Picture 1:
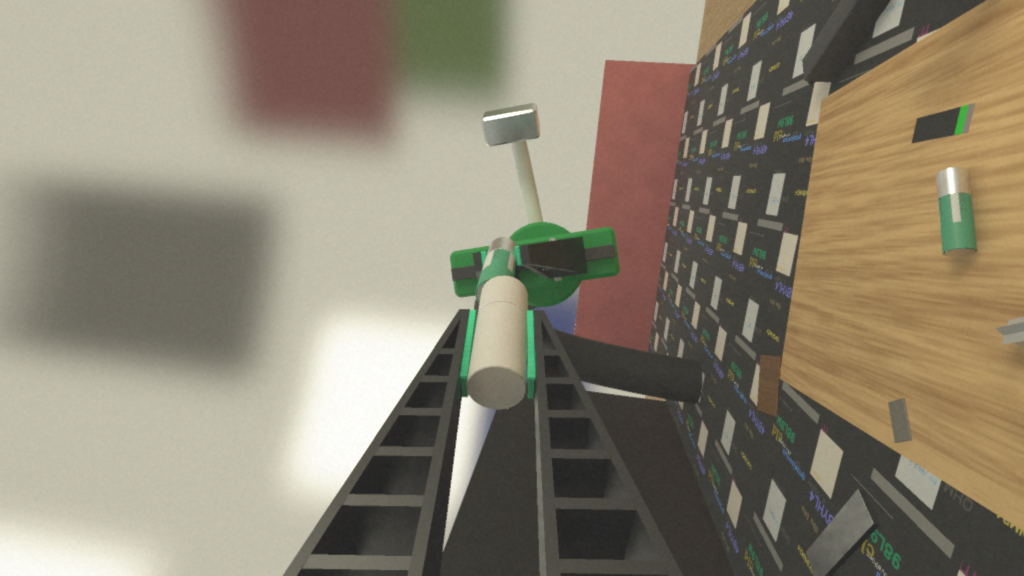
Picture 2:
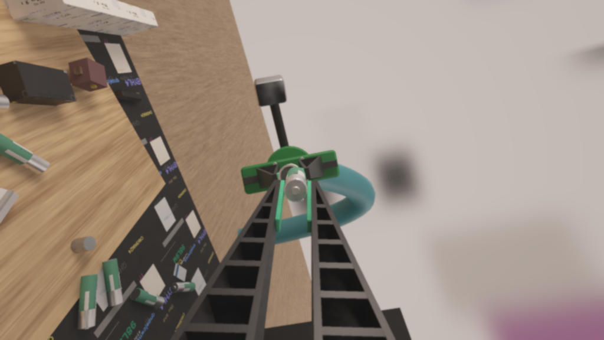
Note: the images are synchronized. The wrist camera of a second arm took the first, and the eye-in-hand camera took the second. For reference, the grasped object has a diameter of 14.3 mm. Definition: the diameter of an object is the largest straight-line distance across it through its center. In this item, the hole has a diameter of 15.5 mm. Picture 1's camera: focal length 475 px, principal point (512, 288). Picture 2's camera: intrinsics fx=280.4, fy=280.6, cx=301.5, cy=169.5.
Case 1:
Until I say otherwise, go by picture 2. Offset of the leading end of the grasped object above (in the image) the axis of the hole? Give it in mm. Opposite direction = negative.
0
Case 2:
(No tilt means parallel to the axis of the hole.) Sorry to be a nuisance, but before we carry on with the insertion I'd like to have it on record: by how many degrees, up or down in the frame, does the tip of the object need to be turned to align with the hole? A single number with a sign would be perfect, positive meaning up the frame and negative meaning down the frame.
-7°
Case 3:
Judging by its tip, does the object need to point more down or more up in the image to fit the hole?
down
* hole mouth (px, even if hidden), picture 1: (504, 295)
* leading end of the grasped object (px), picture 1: (493, 295)
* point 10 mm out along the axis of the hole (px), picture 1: (505, 282)
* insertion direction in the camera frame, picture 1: [-0.03, 0.54, -0.84]
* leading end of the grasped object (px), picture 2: (296, 175)
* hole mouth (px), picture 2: (290, 176)
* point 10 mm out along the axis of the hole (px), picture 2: (289, 176)
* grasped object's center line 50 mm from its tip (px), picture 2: (295, 190)
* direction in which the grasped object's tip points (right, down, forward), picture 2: [-0.02, -0.15, 0.99]
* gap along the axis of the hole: 1 mm
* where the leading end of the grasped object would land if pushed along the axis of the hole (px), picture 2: (296, 175)
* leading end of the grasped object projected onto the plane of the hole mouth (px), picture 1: (492, 296)
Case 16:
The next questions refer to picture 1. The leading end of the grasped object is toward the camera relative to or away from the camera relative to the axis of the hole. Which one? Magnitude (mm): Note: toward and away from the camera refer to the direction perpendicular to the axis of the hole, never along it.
away, 1 mm
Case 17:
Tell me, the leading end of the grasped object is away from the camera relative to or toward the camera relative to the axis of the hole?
away
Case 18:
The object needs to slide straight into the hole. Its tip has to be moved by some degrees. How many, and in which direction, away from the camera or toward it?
7 degrees, away from the camera.
